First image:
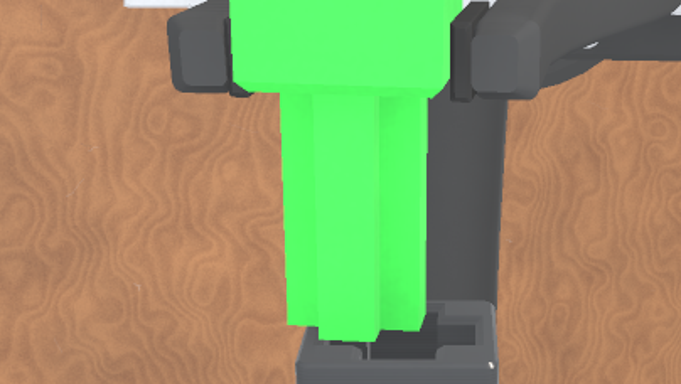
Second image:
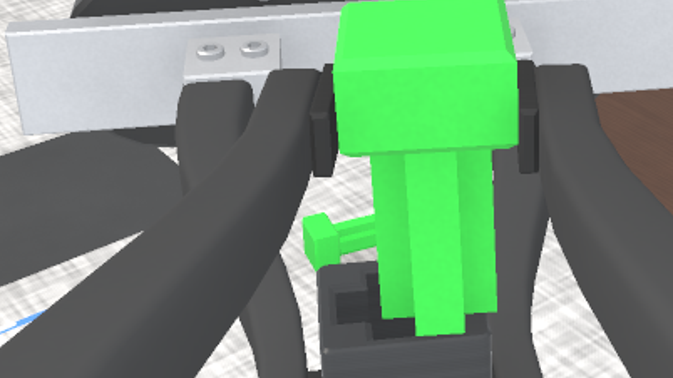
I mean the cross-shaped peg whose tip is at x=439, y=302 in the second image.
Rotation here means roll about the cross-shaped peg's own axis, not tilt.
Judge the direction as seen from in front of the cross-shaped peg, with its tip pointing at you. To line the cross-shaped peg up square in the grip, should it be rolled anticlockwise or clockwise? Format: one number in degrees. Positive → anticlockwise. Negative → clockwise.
2.6
